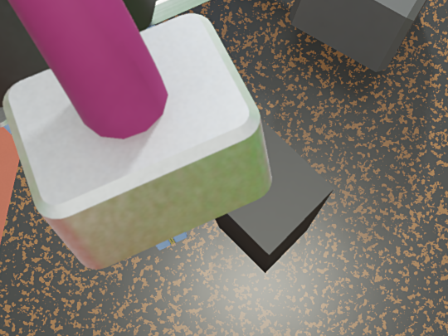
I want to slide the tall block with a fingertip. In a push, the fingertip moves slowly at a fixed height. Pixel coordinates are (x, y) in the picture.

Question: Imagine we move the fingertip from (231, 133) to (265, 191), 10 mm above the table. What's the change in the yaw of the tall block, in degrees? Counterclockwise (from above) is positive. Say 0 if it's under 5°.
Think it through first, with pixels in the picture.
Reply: In the picture, it goes mostly down.
The center of mass is at (263, 212). Projected to the push's height, it's at (262, 226).
The push's line passes right of the center of mass.
Pushing down, right of the center of mass, turns it clockwise.
Answer: -17
